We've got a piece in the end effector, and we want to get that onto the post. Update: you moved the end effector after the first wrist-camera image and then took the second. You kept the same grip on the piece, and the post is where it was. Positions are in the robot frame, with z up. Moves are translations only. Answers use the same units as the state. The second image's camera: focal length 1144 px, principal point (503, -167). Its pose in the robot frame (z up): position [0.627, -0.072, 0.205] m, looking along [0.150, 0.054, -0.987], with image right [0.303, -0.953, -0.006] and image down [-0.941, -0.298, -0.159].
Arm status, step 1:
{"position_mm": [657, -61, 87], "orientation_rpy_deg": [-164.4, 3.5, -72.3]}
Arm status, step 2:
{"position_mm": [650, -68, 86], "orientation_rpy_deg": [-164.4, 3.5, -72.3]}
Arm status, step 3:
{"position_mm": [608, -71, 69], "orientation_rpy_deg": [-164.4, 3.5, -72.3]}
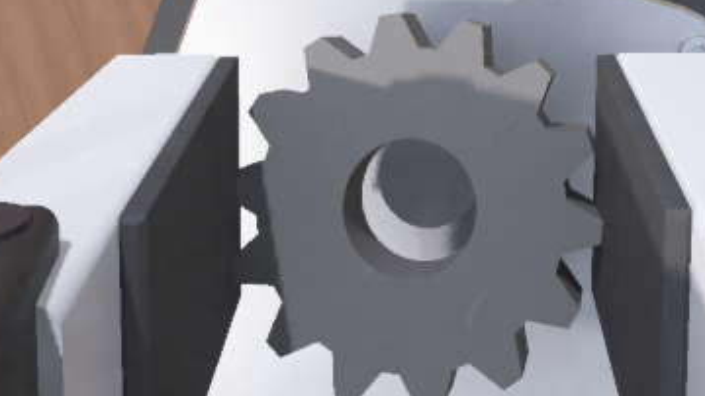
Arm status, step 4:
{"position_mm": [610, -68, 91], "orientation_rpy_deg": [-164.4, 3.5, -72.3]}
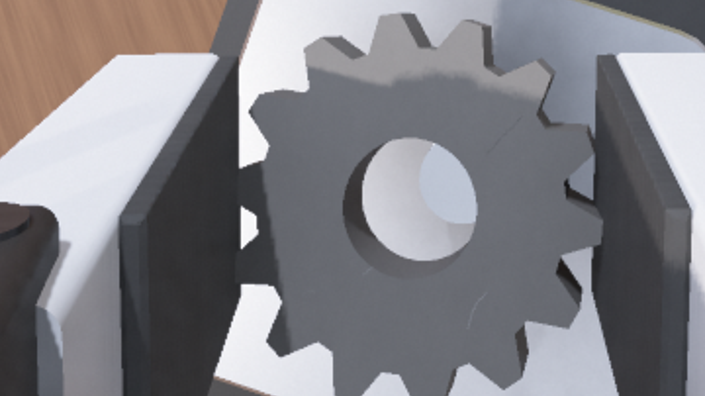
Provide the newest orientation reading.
[-164.4, 3.5, -72.3]
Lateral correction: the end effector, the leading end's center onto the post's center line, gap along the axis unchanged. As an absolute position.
[608, -71, 91]
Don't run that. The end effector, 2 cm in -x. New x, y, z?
[590, -68, 91]
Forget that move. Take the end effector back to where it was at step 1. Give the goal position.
[657, -61, 87]
